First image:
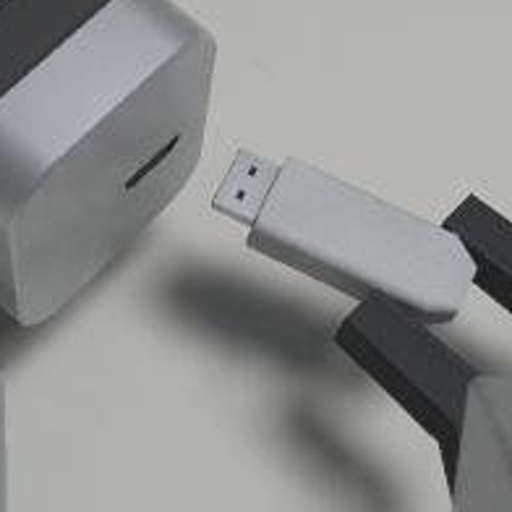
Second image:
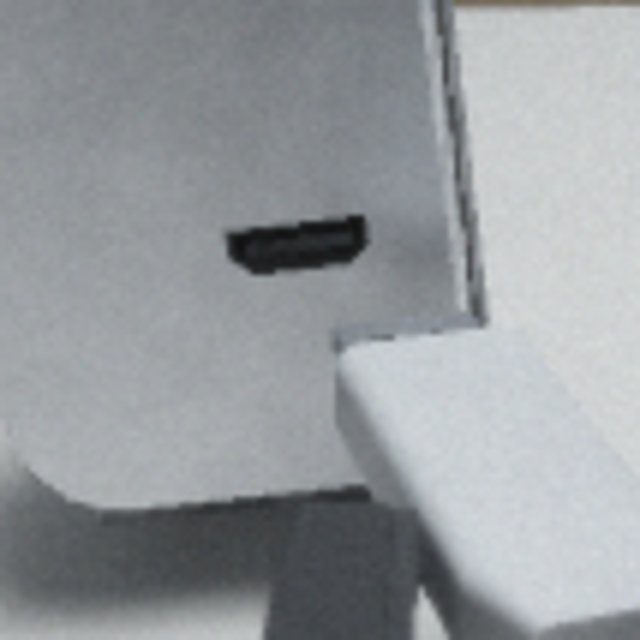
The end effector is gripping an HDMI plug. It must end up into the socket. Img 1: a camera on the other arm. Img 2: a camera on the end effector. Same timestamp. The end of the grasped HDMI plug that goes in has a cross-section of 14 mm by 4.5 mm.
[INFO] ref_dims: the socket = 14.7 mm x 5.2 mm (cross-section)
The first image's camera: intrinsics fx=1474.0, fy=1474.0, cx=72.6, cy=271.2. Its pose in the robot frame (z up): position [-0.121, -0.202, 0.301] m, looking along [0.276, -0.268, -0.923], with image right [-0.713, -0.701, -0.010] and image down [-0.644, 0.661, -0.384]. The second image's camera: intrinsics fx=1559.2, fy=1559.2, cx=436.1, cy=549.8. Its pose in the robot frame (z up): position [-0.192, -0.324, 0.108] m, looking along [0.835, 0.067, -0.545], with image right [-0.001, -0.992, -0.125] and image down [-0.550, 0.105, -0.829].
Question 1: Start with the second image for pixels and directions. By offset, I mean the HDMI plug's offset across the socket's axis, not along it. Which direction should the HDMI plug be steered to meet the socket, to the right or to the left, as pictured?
It should be steered to the left.

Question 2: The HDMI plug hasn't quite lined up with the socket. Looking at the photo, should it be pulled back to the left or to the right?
It should be pulled back to the left.

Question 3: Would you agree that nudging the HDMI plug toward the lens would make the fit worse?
No

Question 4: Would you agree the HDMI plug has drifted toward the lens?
No

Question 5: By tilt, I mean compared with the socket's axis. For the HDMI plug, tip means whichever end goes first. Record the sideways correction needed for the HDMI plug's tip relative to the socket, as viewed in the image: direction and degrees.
Right, 18°

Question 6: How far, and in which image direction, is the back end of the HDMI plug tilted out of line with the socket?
18° to the right

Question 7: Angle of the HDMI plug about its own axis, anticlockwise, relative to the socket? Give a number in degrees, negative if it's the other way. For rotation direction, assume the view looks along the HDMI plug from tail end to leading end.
-8

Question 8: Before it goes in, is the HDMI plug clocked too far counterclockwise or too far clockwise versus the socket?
clockwise

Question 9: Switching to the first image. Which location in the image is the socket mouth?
(152, 163)

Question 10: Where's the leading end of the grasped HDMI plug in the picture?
(224, 179)

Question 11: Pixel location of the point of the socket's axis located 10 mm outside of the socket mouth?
(190, 196)

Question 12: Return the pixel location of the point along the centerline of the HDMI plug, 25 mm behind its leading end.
(340, 235)

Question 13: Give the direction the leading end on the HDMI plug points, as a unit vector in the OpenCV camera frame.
[-0.89, -0.44, 0.10]

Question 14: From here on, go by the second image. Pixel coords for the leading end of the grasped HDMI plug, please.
(400, 337)

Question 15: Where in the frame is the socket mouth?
(298, 247)

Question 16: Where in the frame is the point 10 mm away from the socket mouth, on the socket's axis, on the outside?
(291, 286)

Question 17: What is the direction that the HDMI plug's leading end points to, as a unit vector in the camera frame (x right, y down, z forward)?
[-0.32, -0.56, 0.77]

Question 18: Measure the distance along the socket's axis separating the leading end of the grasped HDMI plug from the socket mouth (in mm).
10.4

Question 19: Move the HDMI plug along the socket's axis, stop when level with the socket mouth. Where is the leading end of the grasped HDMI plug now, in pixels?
(402, 294)

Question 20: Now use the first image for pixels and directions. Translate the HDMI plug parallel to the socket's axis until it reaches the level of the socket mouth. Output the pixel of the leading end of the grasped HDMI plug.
(185, 146)

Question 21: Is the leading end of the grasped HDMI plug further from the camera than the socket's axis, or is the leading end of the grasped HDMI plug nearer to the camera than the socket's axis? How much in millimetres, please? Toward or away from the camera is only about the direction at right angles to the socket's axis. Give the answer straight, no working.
9.8 mm further
